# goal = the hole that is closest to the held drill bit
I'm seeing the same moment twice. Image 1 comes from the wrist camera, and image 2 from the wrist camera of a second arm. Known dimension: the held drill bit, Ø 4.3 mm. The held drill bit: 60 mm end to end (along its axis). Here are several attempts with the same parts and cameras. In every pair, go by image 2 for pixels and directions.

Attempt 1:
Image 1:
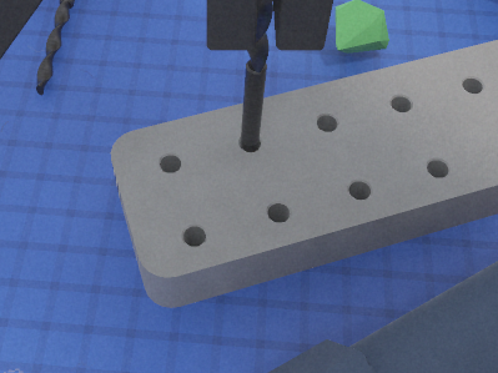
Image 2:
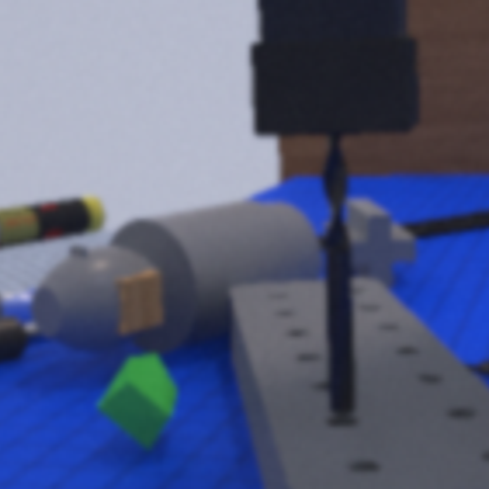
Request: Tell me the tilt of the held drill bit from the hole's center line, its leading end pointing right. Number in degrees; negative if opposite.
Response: -0.1
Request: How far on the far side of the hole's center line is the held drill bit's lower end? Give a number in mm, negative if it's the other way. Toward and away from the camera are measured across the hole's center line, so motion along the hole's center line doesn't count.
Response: -0.2
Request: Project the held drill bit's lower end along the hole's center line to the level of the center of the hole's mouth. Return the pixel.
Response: [343, 421]
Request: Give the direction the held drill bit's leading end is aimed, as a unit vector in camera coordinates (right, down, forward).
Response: [0.04, 0.99, 0.10]

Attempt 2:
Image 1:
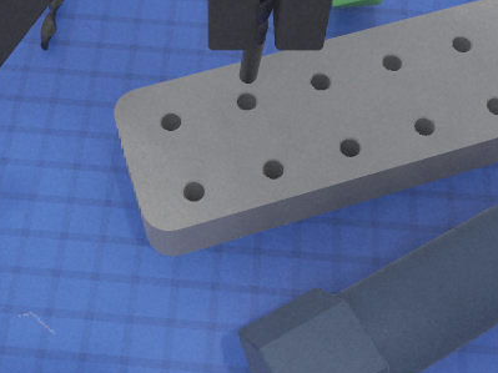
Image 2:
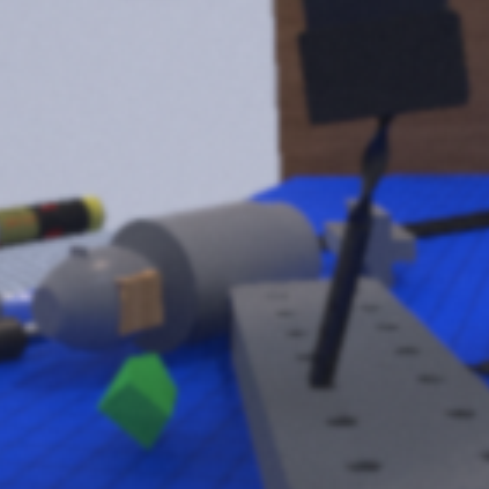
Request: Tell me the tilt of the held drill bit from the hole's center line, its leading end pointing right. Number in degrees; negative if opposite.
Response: -15.4
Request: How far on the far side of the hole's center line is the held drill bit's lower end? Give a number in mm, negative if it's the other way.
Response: 0.6
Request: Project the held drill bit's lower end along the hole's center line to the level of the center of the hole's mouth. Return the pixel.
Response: [320, 420]
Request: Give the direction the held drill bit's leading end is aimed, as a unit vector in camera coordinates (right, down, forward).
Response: [-0.23, 0.96, 0.14]

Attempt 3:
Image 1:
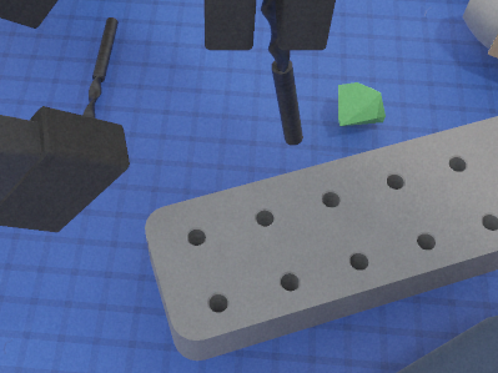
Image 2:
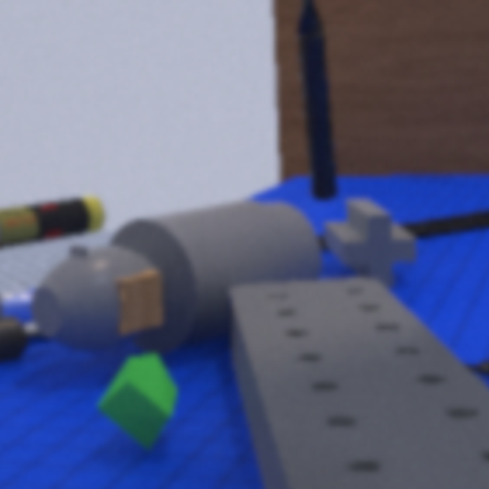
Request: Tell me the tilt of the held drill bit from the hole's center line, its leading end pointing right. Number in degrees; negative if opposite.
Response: 2.8
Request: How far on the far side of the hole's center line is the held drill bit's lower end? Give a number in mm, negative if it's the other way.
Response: 4.8
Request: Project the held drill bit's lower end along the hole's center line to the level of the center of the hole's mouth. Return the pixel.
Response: [332, 411]
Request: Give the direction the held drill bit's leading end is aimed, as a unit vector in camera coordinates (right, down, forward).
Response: [0.10, 0.96, 0.28]

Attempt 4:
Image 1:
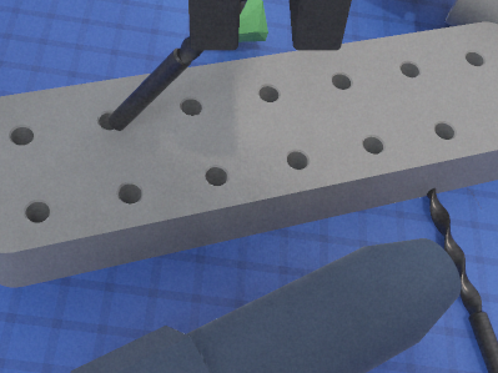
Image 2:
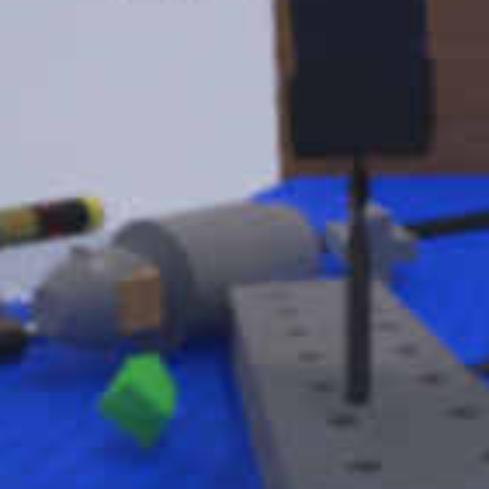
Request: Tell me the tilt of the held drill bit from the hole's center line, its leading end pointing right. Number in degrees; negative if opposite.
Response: -2.2
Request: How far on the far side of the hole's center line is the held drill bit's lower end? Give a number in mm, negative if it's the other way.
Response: 1.2
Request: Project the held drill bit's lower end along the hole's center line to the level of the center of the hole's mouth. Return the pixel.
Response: [358, 418]
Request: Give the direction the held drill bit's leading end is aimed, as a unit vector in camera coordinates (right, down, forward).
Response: [-0.04, 0.92, -0.39]

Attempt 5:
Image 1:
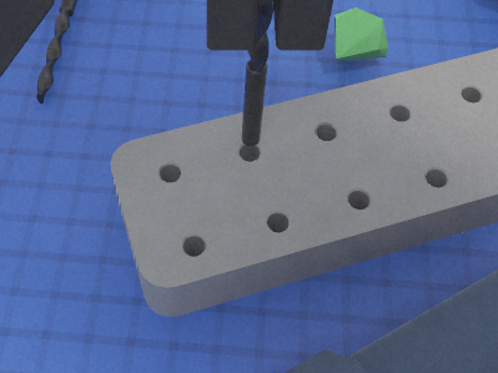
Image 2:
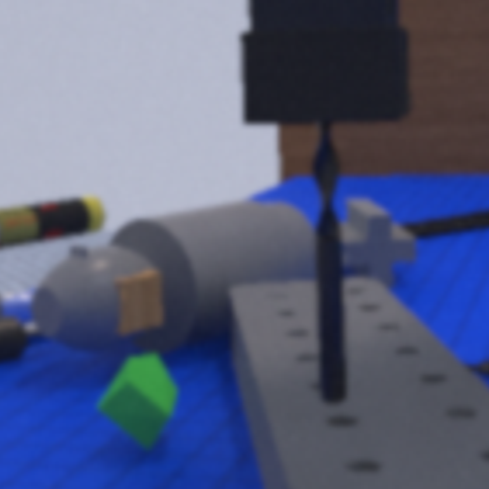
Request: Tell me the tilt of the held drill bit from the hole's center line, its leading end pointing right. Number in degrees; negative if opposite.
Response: 0.0
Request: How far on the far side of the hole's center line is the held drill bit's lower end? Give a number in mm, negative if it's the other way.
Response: 0.3
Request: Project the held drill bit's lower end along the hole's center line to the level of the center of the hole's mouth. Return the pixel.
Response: [334, 420]
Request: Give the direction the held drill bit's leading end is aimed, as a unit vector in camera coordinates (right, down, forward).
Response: [0.04, 0.99, 0.10]

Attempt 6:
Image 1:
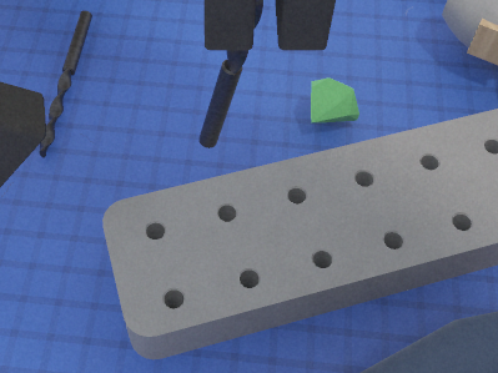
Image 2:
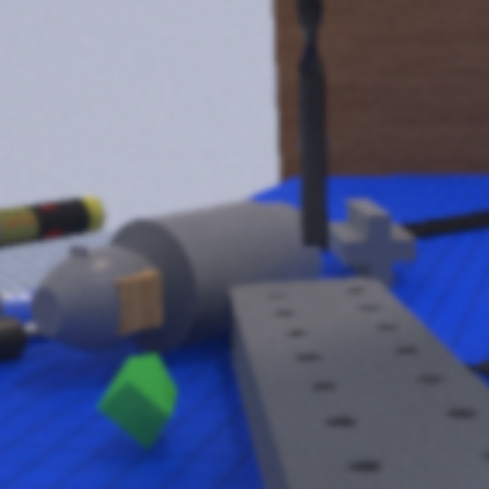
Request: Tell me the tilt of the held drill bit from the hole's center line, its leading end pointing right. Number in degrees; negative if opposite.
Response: -0.6
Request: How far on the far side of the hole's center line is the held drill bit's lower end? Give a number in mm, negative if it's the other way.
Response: -4.7
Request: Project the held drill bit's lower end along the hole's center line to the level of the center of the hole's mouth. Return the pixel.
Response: [321, 431]
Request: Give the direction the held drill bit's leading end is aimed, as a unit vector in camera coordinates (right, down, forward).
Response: [0.02, 1.00, -0.10]
